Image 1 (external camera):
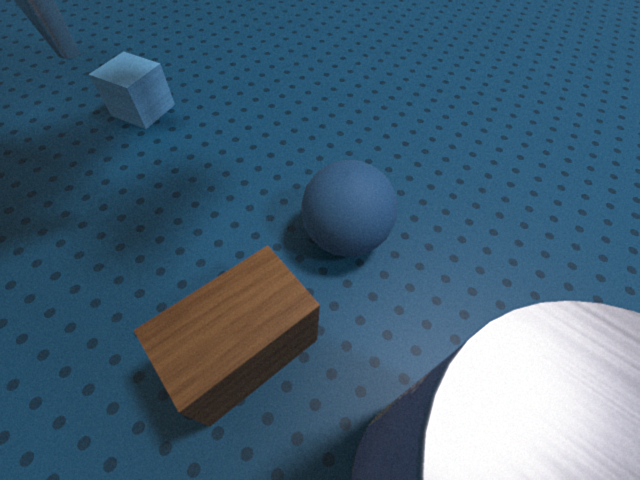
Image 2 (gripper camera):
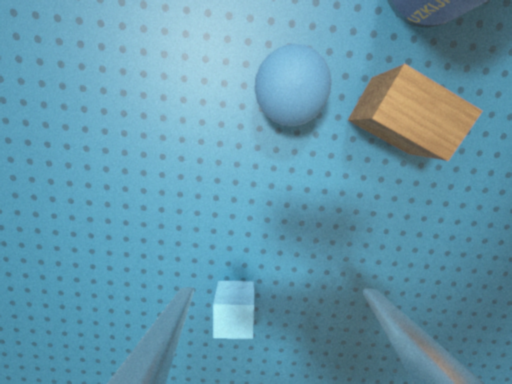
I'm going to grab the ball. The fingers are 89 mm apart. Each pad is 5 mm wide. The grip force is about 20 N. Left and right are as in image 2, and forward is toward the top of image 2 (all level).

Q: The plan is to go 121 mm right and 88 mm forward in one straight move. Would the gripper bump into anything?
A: No
